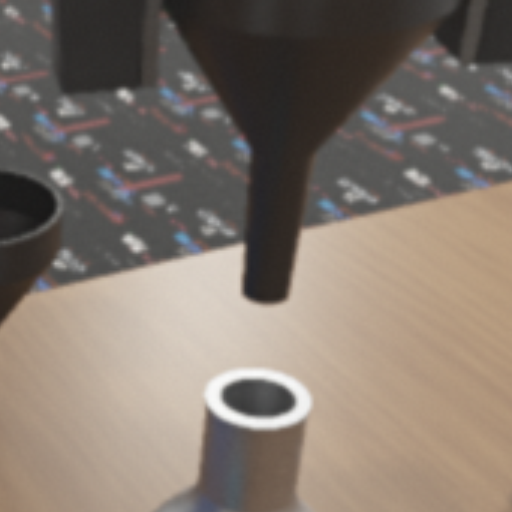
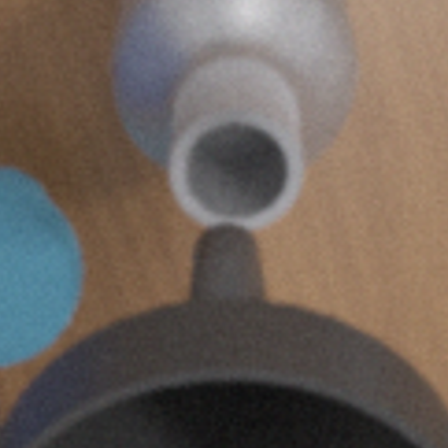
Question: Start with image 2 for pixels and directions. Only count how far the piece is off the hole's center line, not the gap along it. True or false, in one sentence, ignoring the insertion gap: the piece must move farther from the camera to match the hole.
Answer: False, it must not move farther from the camera.
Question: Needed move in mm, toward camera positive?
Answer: 0.8 mm
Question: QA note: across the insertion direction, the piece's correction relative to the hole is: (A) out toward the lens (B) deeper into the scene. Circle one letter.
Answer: A
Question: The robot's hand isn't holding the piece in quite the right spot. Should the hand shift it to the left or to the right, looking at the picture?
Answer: It should shift it to the right.
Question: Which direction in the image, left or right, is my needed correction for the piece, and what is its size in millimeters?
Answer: Right, 1.2 mm
